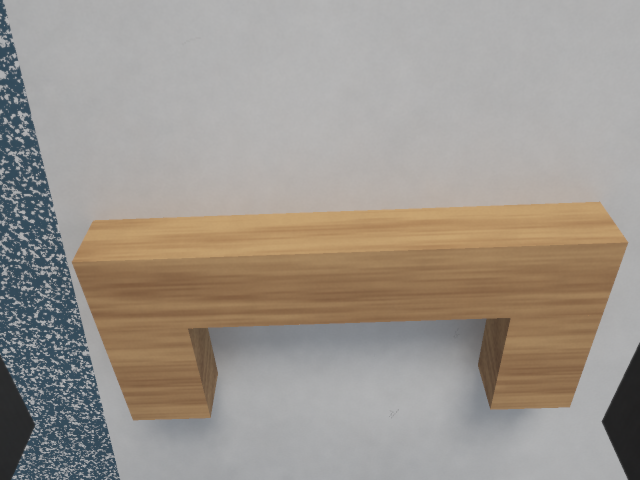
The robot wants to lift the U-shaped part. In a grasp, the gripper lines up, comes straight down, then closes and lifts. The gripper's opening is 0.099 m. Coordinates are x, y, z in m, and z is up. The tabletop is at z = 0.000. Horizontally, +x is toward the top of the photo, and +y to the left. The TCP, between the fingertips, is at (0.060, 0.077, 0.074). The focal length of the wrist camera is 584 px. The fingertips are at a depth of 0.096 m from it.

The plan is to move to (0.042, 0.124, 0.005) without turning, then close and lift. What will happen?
A finger hits the U-shaped part on the way in.

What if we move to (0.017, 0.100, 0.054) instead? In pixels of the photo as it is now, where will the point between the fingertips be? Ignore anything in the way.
(223, 431)

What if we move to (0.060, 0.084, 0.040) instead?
(283, 252)

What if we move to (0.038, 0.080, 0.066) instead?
(303, 422)
